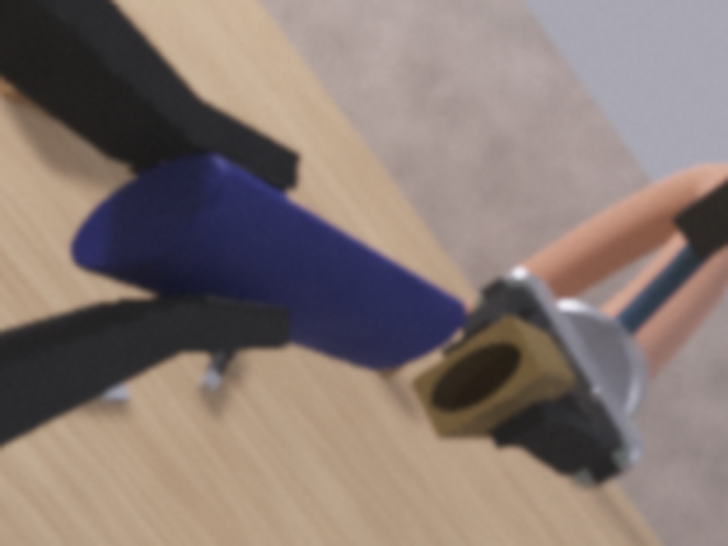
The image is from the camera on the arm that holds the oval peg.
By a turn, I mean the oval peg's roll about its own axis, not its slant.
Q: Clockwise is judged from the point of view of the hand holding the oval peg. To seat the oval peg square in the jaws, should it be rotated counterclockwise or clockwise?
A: Clockwise
